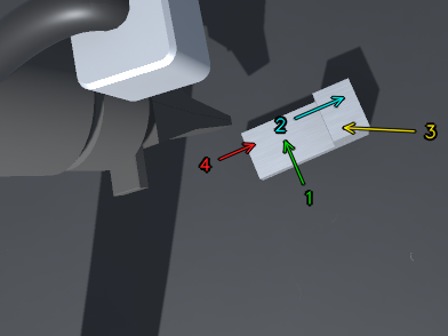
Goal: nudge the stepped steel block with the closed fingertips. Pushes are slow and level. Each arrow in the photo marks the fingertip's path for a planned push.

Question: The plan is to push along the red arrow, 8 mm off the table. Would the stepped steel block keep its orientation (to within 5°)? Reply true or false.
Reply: true
